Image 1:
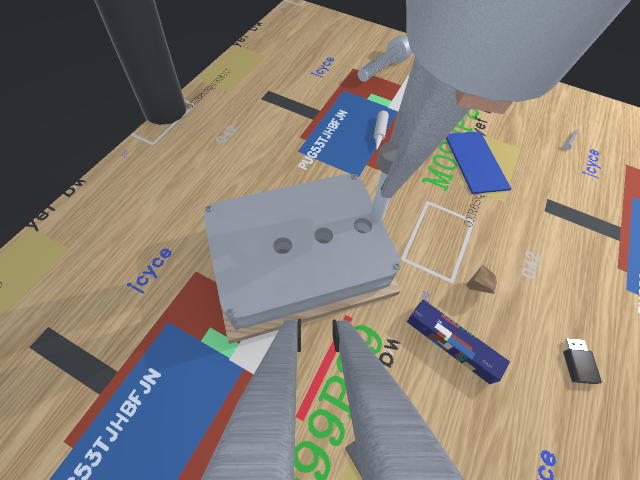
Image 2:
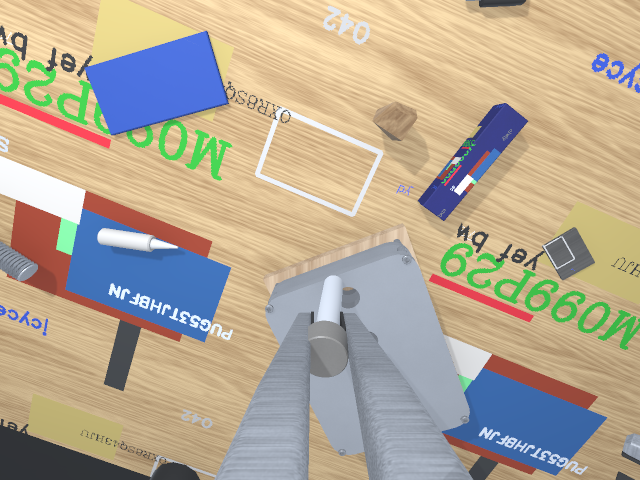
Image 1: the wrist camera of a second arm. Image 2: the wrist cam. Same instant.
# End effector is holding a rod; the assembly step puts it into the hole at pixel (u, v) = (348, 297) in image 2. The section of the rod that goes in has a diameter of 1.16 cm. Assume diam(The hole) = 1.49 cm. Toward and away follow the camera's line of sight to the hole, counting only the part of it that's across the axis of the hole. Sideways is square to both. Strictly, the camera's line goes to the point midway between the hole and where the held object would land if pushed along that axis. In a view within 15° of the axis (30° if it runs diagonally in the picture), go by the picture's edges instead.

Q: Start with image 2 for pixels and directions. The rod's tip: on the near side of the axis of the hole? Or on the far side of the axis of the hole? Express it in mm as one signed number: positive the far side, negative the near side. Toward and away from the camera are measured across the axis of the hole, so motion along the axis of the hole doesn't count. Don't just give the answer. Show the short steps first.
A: Image 2: leading end at (333, 282), hole at (348, 297)
Image 1: leading end at (376, 216), hole at (362, 225)
Let g be the gap along the axis, d the offset away from image 2's camera, and s the offset to the right in image 2
s ≈ -8.7 mm
In image 2 it looks -9.5 mm out along the axis: 0.46 g + 0.89 d + 0.04 s = -9.5
In image 1 it looks 10.5 mm out along the axis: 0.57 g - 0.22 d - 0.79 s = 10.5
Solving: g = 2.0 mm, d = -11.3 mm
Answer: -11.3
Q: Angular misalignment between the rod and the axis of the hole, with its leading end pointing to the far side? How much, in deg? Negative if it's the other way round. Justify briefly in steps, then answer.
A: If it were straight, the rod would be seen about 25° from end-on
It's seen about 26° from end-on
Its back end leans 26 - 25 = 1° to the far side, so its leading end points to the near side
Answer: -1
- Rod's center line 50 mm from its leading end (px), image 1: (389, 173)
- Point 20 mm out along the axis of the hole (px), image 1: (367, 211)
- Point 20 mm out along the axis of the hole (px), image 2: (349, 314)
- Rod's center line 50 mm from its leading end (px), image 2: (327, 329)
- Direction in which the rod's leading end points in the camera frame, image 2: [0.10, -0.32, 0.94]
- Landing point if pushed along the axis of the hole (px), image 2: (333, 281)
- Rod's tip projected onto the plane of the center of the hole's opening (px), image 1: (376, 217)
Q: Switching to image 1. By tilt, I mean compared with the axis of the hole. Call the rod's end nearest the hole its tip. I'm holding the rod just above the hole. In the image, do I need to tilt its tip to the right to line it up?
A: No
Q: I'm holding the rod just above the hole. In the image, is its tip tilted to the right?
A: Yes
